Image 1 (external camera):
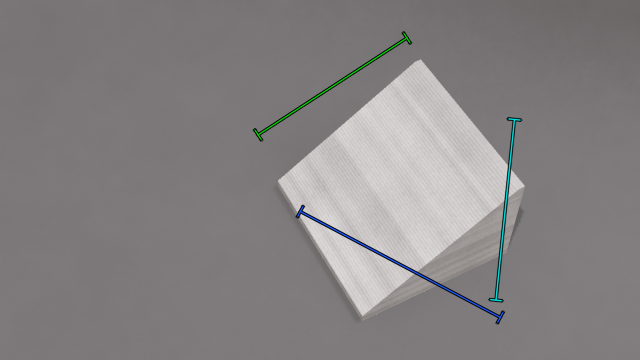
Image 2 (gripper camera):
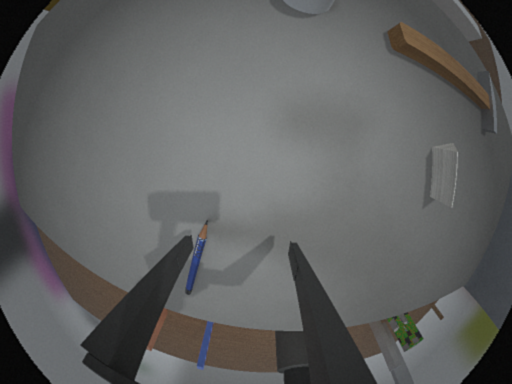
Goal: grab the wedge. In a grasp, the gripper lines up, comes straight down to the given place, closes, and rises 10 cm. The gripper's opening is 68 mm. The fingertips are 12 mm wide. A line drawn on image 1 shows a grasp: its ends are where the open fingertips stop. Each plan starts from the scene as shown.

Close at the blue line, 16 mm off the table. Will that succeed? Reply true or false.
false

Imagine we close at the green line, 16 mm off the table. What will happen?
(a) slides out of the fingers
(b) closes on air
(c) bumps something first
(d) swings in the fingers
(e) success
b
